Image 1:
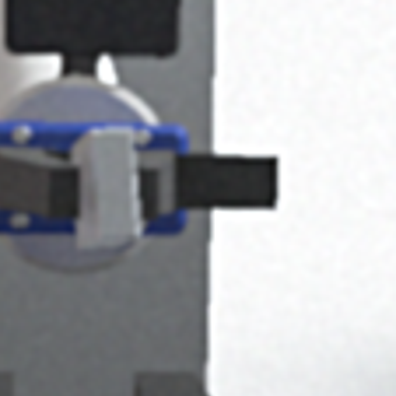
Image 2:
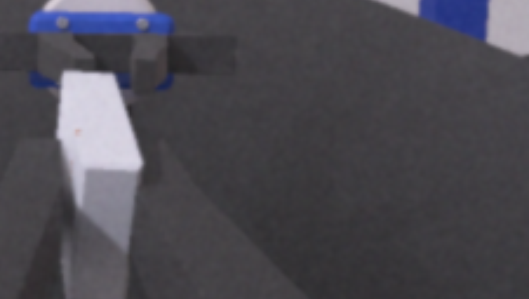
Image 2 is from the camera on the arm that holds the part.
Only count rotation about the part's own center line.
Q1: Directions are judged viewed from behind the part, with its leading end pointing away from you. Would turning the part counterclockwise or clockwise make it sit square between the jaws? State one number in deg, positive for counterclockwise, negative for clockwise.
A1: 5

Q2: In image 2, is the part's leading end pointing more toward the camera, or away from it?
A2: away

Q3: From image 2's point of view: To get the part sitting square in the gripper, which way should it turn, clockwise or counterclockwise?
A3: counterclockwise

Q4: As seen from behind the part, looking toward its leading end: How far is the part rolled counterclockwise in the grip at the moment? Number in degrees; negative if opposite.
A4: -5
